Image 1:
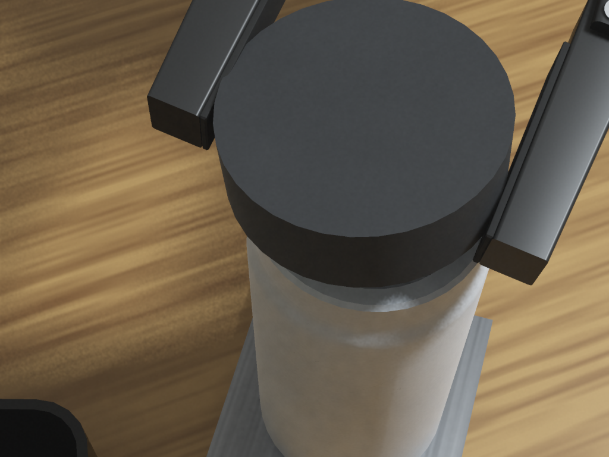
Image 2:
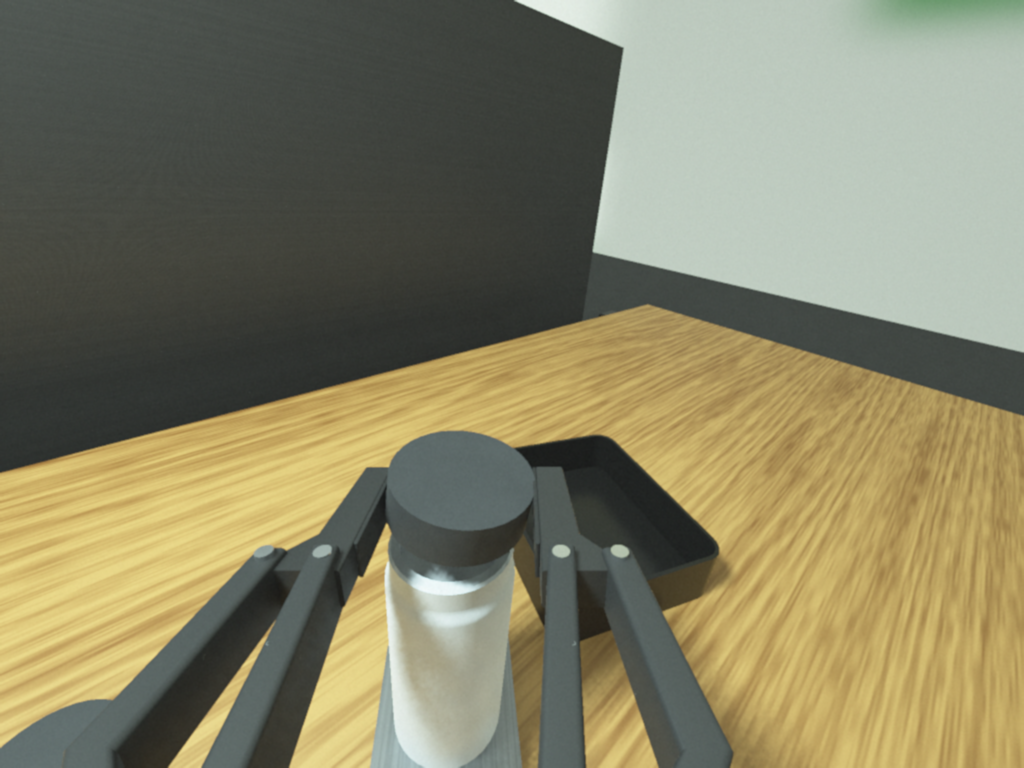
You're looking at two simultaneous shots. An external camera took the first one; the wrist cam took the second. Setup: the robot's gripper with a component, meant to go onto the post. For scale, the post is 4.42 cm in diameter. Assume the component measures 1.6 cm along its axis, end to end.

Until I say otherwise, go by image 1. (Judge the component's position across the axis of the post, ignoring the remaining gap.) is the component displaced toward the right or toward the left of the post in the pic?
toward the left

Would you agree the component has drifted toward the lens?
Yes

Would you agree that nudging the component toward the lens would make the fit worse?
Yes

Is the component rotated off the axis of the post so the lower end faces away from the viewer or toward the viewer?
toward

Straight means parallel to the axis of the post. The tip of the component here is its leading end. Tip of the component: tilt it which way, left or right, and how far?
4.6° to the left

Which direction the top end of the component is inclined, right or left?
It is inclined to the left.

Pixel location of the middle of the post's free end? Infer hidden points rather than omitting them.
(373, 198)

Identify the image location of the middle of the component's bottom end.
(365, 165)

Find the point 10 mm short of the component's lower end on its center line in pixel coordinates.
(363, 130)

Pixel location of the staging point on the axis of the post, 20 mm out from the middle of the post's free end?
(380, 139)

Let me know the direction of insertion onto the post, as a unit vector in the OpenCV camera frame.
[0.00, 0.47, 0.88]

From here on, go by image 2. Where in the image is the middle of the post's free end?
(452, 539)

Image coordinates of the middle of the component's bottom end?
(458, 508)

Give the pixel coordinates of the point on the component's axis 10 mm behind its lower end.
(461, 486)

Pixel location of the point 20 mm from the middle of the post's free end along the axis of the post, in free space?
(453, 494)

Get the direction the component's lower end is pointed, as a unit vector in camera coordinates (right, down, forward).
[-0.18, 0.87, 0.46]

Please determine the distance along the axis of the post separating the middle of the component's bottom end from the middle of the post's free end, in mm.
12.9

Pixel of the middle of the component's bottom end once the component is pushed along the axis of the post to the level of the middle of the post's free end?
(457, 536)

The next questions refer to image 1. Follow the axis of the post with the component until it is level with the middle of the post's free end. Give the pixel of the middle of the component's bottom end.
(361, 202)

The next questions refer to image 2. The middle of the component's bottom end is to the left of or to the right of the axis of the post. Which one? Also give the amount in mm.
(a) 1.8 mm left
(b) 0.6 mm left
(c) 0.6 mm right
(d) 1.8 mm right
d

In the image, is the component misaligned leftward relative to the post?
No
